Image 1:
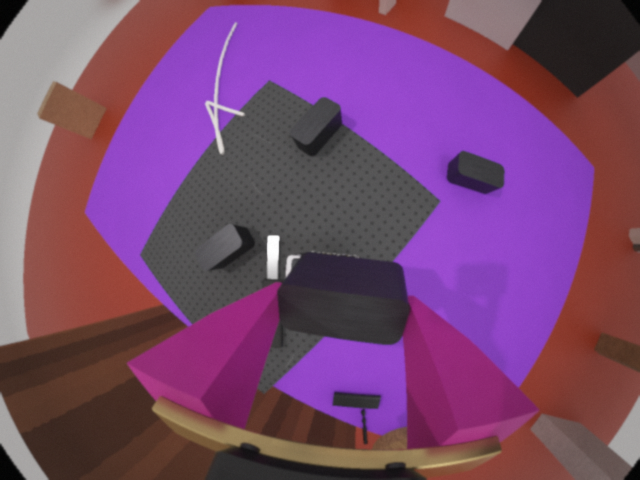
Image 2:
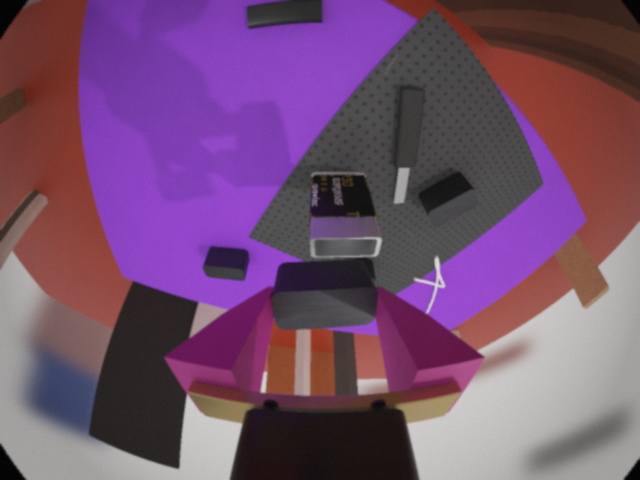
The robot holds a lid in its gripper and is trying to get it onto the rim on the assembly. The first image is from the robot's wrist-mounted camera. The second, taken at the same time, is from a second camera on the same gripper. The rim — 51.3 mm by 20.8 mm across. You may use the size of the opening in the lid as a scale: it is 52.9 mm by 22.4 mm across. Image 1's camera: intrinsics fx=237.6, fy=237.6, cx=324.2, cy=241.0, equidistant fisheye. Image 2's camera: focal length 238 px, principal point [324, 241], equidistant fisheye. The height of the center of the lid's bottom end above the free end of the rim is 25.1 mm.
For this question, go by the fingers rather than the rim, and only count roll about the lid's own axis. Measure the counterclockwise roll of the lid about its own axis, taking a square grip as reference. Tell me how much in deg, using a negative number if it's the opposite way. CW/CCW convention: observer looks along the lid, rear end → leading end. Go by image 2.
+1
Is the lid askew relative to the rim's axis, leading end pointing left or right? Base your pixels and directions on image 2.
Left
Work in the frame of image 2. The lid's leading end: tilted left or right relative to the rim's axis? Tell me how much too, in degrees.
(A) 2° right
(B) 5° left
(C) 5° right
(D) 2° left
B
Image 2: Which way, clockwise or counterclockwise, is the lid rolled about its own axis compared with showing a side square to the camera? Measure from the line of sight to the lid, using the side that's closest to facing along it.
Clockwise
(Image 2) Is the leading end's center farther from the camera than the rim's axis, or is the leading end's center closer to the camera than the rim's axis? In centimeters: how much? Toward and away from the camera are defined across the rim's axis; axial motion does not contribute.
0.12 cm farther
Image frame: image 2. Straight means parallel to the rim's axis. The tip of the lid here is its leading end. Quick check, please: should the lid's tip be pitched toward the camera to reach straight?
Yes
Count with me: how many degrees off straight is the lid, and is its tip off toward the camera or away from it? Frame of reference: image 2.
24 degrees, away from the camera.
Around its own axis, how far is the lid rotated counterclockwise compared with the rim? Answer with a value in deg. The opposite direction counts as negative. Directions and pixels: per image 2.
0
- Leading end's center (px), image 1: [349, 278]
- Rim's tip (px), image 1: [323, 274]
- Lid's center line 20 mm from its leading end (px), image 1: [344, 299]
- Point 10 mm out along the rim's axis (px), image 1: [321, 276]
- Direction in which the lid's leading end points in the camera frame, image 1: [0.21, -0.38, 0.90]
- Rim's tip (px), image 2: [345, 247]
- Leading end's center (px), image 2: [321, 278]
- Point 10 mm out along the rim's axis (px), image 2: [346, 258]
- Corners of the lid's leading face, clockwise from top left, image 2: [276, 262], [365, 258], [362, 292], [280, 296]
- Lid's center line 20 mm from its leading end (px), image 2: [324, 296]
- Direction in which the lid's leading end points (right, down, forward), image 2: [-0.08, -0.38, 0.92]
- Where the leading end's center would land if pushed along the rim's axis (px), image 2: [321, 250]
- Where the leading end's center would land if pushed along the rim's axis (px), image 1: [350, 273]
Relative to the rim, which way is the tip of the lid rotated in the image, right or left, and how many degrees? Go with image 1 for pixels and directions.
Right, 6 degrees
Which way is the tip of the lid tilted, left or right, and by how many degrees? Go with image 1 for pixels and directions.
Right, 6 degrees
